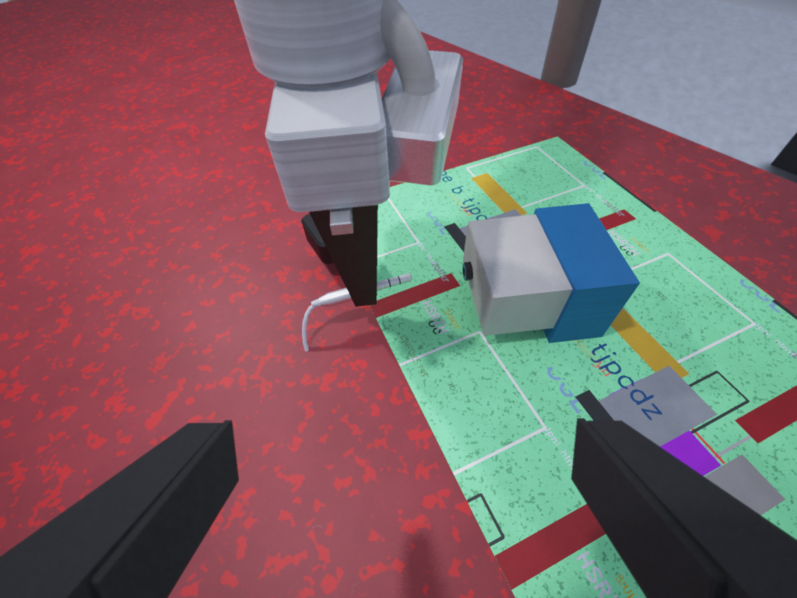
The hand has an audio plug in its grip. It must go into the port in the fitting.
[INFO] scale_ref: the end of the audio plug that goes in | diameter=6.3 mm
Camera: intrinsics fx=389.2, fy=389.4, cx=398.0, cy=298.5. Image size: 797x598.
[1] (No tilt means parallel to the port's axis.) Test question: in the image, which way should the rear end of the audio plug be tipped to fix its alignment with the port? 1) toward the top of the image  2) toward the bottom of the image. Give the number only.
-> 1

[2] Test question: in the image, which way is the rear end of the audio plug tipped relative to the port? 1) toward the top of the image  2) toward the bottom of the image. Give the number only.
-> 2

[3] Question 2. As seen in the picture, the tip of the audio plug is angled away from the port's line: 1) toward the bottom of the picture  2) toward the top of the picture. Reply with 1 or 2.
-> 2

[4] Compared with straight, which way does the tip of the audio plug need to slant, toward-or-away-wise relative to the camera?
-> Toward the camera

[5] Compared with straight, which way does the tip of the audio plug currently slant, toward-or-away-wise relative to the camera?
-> Away from the camera
